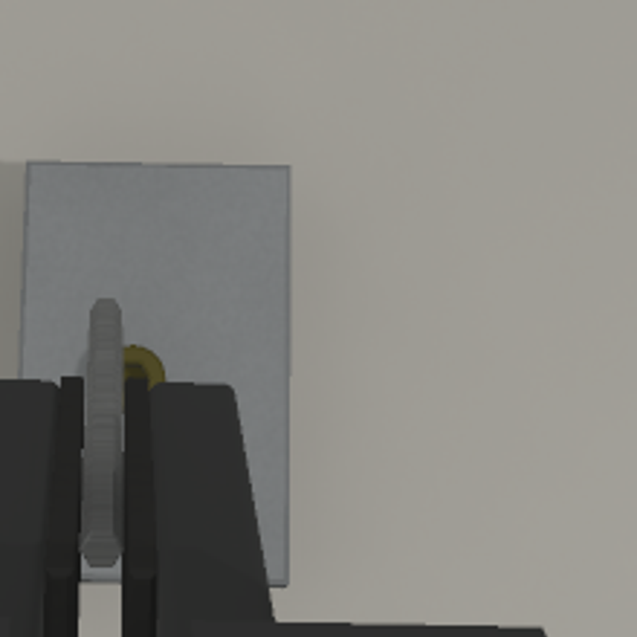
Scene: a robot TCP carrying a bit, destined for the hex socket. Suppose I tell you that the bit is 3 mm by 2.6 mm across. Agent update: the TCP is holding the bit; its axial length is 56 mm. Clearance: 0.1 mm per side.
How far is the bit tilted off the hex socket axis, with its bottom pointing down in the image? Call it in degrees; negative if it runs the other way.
-26
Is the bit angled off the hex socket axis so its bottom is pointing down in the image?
no
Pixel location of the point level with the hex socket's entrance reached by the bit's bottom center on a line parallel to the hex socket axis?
[114, 350]
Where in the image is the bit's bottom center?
[106, 311]
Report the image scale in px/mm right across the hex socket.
9.5
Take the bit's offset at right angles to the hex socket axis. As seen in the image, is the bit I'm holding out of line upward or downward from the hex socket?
upward
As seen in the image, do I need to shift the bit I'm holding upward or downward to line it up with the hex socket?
downward
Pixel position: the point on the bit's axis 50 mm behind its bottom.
[102, 518]
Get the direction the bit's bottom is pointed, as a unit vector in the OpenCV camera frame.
[0.01, -0.21, 0.98]
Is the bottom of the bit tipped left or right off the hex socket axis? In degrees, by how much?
left, 1 degree
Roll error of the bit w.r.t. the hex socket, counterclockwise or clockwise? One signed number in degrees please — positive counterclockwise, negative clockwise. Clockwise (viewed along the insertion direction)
0
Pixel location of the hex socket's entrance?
[132, 377]
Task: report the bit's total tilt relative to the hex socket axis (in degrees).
26 degrees
